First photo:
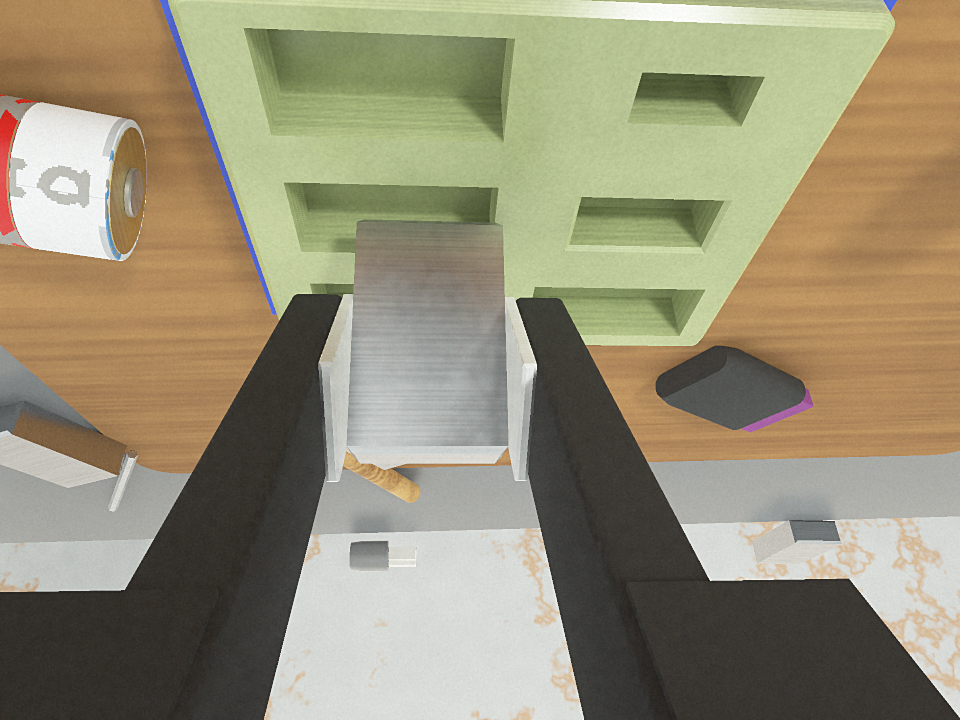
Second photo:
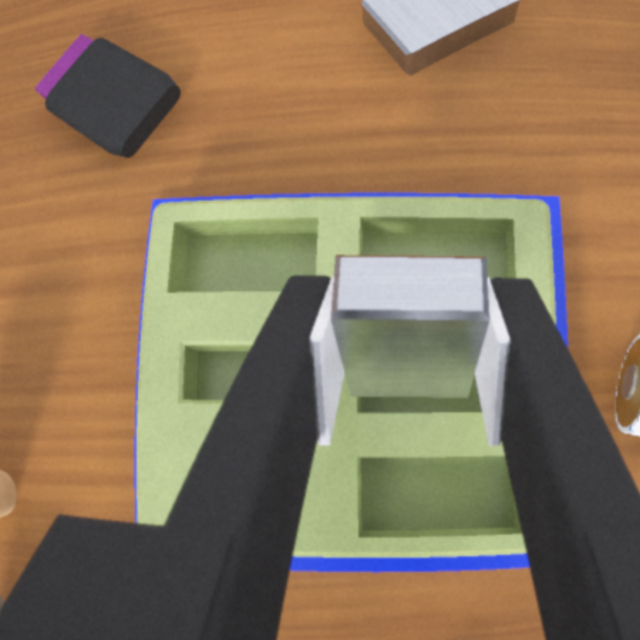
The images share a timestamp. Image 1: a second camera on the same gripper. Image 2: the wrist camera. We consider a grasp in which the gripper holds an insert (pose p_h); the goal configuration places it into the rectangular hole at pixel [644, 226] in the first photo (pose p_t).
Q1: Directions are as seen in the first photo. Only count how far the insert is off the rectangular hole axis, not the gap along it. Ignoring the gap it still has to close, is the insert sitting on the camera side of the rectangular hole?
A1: Yes

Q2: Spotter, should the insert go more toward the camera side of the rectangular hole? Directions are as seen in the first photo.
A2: No

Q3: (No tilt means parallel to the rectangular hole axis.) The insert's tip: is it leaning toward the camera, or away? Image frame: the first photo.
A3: toward

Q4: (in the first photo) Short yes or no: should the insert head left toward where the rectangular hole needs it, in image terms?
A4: No

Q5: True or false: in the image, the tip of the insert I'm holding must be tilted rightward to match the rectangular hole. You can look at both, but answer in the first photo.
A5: False
